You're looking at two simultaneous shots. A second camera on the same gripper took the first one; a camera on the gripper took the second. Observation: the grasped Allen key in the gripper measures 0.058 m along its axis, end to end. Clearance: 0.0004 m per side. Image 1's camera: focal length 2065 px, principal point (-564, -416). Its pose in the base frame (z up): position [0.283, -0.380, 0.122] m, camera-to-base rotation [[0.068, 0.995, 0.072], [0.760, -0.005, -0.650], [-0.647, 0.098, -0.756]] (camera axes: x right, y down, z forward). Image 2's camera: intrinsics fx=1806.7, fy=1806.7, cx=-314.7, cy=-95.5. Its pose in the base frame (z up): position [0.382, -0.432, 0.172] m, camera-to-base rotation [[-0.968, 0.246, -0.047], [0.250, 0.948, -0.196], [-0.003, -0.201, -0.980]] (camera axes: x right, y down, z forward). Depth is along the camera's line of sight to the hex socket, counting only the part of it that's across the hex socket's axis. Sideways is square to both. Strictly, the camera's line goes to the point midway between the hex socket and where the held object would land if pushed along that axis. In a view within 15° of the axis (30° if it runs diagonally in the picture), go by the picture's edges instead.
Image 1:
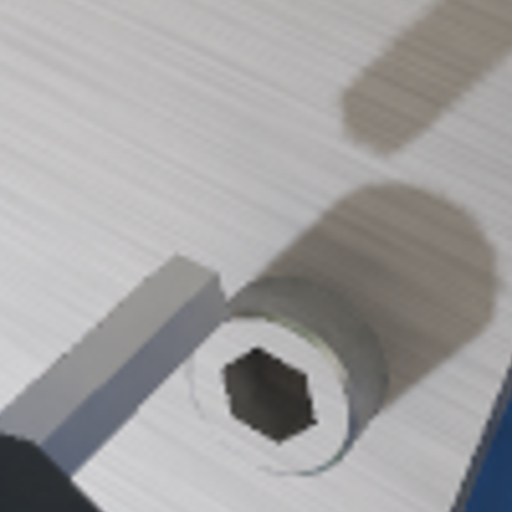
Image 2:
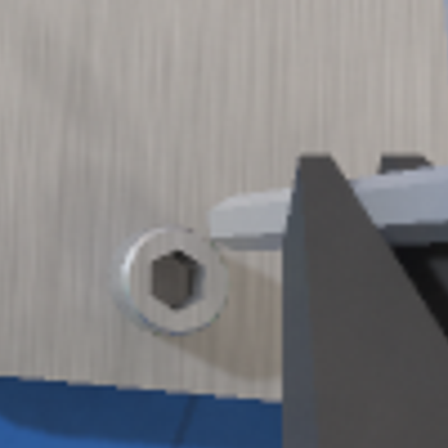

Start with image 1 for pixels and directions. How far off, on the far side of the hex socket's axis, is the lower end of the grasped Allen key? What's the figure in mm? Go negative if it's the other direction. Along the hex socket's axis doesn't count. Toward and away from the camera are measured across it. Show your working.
Image 1: tip at (191, 292), hex socket at (268, 395)
Image 2: tip at (231, 224), hex socket at (177, 280)
Let g be the gap along the axis, d the offset away from image 1's camera, and s the offset to the right in image 1
s ≈ -6.4 mm
In image 1 it looks -1.5 mm out along the axis: 0.52 g + 0.85 d + 0.04 s = -1.5
In image 2 it looks 4.9 mm out along the axis: 0.25 g - 0.89 d - 0.37 s = 4.9
Solving: g = 1.5 mm, d = -2.4 mm
Final answer: -2.4

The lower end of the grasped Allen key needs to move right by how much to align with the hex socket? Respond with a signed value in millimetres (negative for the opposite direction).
+6.4
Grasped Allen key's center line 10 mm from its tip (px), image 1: (122, 359)
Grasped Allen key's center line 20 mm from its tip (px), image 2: (306, 217)
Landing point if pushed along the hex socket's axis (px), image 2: (226, 224)
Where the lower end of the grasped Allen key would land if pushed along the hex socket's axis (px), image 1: (201, 283)
